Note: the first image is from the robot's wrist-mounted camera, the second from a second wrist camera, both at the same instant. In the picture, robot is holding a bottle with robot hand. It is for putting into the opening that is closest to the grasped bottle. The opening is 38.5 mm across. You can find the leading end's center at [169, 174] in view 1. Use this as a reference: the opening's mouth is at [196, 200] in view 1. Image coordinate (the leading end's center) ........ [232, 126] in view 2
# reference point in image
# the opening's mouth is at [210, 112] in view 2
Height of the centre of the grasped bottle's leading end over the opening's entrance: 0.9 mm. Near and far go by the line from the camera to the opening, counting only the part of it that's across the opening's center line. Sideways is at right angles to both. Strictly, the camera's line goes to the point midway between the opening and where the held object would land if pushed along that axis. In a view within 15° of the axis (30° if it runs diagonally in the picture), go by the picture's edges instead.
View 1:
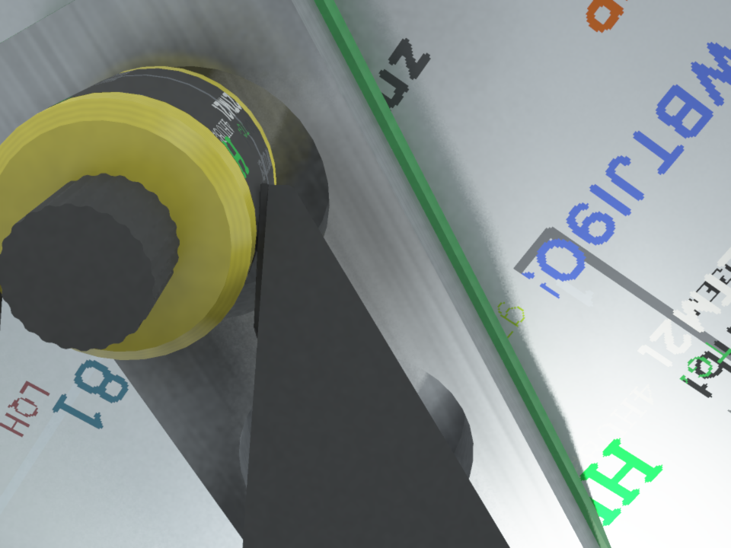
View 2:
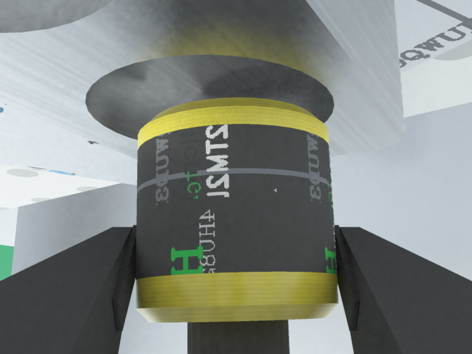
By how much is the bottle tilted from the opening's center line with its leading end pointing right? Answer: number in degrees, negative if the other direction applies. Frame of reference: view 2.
-1
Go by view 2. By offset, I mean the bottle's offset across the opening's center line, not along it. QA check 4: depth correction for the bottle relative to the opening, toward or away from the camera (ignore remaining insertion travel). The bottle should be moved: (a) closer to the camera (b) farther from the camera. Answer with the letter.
a
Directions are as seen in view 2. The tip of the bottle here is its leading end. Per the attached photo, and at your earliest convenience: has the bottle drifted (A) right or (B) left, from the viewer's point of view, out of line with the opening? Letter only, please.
A
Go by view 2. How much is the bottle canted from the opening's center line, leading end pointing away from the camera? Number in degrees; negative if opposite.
-3
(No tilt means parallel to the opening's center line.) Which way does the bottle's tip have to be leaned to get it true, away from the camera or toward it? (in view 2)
Away
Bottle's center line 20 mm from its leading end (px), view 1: [134, 213]
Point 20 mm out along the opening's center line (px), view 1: [171, 250]
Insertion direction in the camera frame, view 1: [-0.02, -0.39, 0.92]
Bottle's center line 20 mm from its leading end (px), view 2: [235, 248]
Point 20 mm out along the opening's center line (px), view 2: [209, 237]
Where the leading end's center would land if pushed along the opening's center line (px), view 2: [232, 121]
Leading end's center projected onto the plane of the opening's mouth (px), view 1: [170, 172]
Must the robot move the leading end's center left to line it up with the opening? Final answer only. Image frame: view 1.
No
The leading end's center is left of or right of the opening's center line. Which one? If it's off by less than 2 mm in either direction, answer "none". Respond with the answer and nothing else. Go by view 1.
Left
